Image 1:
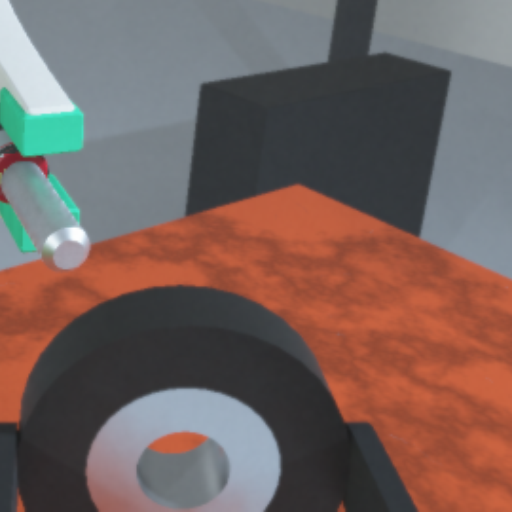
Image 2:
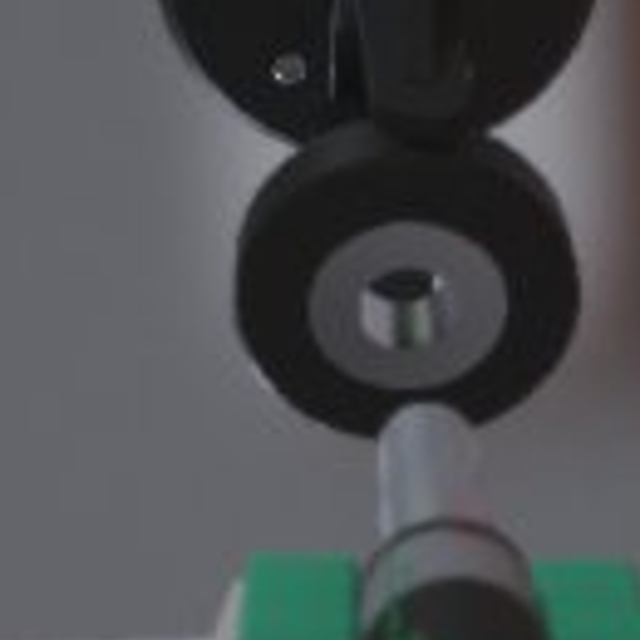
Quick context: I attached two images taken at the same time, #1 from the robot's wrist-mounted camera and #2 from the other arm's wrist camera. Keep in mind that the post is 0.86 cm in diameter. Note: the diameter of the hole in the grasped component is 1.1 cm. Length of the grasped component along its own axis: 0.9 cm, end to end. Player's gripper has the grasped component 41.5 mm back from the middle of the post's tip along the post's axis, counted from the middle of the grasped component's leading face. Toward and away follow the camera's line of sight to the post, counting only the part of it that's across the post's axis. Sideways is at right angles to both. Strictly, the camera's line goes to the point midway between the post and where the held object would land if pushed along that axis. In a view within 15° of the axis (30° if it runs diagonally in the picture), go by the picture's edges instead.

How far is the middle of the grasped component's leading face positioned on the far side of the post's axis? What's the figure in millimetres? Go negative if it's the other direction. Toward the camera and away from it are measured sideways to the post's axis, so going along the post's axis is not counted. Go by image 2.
0.0
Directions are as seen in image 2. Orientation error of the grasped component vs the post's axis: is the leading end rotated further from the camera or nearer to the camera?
further
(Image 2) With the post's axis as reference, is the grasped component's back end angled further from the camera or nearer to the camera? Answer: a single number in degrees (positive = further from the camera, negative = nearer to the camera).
-18
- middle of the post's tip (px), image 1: (69, 254)
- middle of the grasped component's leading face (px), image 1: (173, 417)
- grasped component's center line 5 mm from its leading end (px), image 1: (178, 445)
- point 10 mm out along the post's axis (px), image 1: (89, 286)
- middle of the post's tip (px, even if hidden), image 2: (426, 442)
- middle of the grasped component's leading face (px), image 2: (408, 309)
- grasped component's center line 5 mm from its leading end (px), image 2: (405, 285)
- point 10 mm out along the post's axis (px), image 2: (421, 404)
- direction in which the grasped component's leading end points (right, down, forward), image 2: [0.00, 0.61, -0.79]
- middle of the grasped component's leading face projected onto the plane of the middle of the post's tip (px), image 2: (426, 442)
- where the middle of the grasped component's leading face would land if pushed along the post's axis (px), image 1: (69, 254)
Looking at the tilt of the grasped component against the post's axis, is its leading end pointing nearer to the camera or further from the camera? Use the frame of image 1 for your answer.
further
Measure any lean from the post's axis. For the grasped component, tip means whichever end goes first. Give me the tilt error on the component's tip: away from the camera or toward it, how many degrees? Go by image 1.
Away from the camera, 10°
